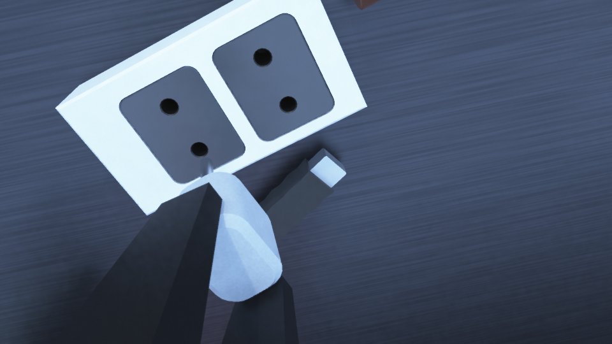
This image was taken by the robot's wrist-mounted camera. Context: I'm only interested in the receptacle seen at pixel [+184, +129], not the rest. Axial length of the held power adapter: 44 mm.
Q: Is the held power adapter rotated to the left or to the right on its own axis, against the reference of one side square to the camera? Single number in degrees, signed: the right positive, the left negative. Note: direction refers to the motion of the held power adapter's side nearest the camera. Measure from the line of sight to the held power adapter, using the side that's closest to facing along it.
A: -27.9

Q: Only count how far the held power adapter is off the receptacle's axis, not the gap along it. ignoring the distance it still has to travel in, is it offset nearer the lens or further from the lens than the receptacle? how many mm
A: further from the lens, 11.6 mm

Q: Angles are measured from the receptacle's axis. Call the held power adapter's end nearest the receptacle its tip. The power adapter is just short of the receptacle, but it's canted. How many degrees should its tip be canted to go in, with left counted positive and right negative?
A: -6.6°

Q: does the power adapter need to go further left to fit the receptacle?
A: yes

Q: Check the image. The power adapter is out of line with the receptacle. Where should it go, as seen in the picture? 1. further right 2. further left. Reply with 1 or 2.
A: 2

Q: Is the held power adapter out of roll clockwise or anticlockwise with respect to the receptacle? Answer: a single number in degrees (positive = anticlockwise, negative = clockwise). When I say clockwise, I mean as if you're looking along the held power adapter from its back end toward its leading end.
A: 2.6

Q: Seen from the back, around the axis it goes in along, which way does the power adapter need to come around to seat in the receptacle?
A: Clockwise
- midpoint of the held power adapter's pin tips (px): (221, 181)
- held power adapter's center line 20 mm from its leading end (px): (225, 214)
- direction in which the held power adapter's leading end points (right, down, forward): [-0.22, -0.51, 0.83]
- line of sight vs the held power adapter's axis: 31.9 degrees
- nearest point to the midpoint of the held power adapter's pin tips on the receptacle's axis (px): (180, 143)
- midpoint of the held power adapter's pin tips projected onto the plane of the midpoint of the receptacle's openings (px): (223, 165)
